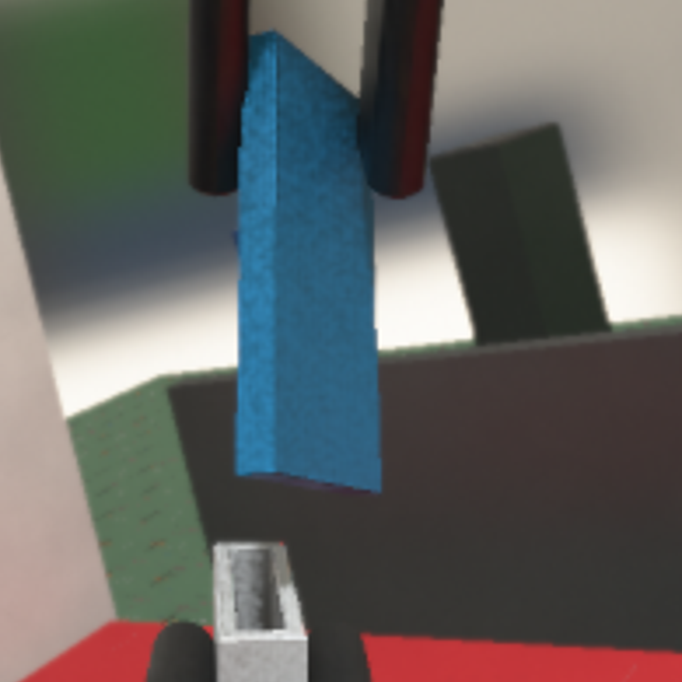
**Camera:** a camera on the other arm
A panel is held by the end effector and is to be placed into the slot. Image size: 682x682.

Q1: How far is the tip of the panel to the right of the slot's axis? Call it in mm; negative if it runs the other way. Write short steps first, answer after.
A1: Tip at (314, 485), slot at (255, 584)
Gap along the axis ≈ 11.8 mm
Pushed straight in, it lands at (314, 582)
Its miss has a component of 59.2 px to the right
Scale that way ≈ 8.22 px/mm
Offset = 59.2 / 8.22 = 7.2 mm
So: 7.2
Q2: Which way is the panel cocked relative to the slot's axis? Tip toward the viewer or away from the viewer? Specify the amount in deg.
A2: toward, 19 deg
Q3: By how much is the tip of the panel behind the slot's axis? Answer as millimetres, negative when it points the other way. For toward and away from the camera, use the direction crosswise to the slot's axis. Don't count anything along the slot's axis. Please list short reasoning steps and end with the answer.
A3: Tip at (314, 485), slot at (255, 584)
Gap along the axis ≈ 11.8 mm
Pushed straight in, it lands at (314, 582)
Its miss has a component of 1.9 px away from the viewer
Scale that way ≈ 2.68 px/mm
Offset = 1.9 / 2.68 = 0.7 mm
So: 0.7
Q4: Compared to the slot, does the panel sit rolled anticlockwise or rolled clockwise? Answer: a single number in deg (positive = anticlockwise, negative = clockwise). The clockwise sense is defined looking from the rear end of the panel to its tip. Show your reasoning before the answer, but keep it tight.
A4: Across its tip, its midline runs from (295, 486) to (332, 484)
Matched to the slot, that would run from (293, 485) to (334, 485)
So it's rolled about 32° clockwise
So: -32
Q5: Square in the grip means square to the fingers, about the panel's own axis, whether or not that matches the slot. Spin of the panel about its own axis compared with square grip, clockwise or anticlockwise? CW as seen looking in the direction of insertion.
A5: clockwise
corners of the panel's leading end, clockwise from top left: (236, 475), (274, 473), (381, 494), (346, 495)
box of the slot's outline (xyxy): [229, 547, 286, 630]
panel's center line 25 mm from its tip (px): (312, 285)
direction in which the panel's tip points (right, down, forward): [-0.01, 0.94, -0.35]
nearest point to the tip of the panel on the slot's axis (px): (255, 486)
